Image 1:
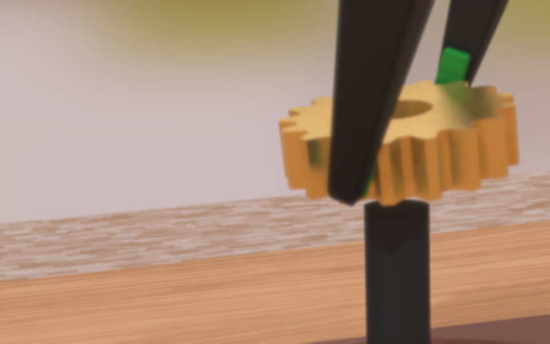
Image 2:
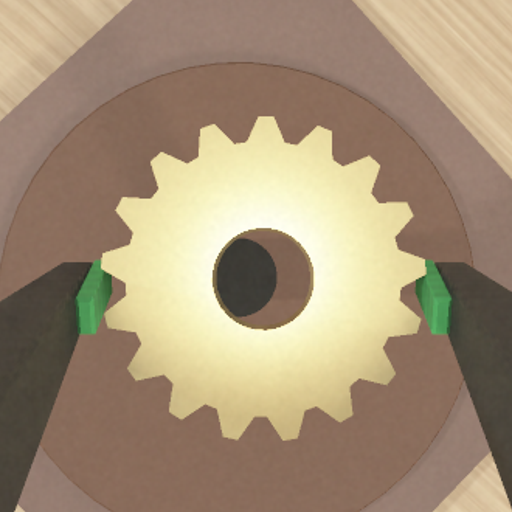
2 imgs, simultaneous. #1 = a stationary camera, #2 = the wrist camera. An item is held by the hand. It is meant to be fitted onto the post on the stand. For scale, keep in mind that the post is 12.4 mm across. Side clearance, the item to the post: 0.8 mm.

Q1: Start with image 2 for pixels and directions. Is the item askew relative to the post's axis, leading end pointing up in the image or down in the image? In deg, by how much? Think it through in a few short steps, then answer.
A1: Leading end at (263, 278)
10 mm back along its center line: (263, 278)
If it were straight, that would be at (275, 280)
The difference has a component of 1.4 px up in the image
At about 7.24 px/mm, that's 1.4 / 7.24 = 0.2 mm
Its tail end leans asin(0.2 / 10) = 1° that way, so its leading end points down in the image
Answer: Down, 1°
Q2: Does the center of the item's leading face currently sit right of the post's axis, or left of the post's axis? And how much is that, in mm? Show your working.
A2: Leading end at (263, 278), post at (237, 277)
Gap along the axis ≈ 7.0 mm
Pushed straight on, it lands at (256, 276)
Its miss has a component of 18.1 px right
Scale that way ≈ 6.36 px/mm
Offset = 18.1 / 6.36 = 2.8 mm
Answer: Right, 2.8 mm
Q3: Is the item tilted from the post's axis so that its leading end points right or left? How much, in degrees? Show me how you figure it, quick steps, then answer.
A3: Leading end at (263, 278)
10 mm back along its center line: (263, 278)
If it were straight, that would be at (275, 280)
The difference has a component of 11.6 px left
At about 7.14 px/mm, that's 11.6 / 7.14 = 1.6 mm
Its tail end leans asin(1.6 / 10) = 9° that way, so its leading end points right
Answer: Right, 9°
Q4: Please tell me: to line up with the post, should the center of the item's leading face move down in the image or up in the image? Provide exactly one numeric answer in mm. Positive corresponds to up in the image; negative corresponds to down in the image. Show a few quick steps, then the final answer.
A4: Leading end at (263, 278), post at (237, 277)
Gap along the axis ≈ 7.0 mm
Pushed straight on, it lands at (256, 276)
Its miss has a component of 0.6 px up in the image
Scale that way ≈ 6.42 px/mm
Offset = 0.6 / 6.42 = 0.1 mm
Answer: -0.1
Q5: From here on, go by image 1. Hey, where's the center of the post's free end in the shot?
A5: (396, 205)
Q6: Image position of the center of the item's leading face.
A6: (401, 166)
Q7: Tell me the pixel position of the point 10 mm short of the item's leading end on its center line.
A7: (396, 115)
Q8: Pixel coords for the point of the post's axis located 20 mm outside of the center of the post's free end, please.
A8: (395, 99)
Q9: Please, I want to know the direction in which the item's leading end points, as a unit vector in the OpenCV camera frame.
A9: [0.12, 0.95, 0.29]
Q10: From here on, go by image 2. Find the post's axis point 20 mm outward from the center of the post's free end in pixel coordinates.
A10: (258, 281)
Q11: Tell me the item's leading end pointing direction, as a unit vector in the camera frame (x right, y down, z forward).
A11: [0.00, 0.01, 1.00]
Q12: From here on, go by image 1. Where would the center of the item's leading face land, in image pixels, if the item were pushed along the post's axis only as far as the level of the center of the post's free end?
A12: (401, 202)
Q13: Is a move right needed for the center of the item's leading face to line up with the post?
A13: No
